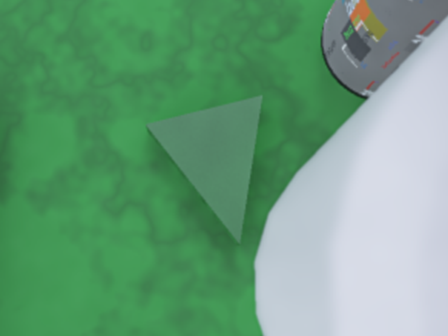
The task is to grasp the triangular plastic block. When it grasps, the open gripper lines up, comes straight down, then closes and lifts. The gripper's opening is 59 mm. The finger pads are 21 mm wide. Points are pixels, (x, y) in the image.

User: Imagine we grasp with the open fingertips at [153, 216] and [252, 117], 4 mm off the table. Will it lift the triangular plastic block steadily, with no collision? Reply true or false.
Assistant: false
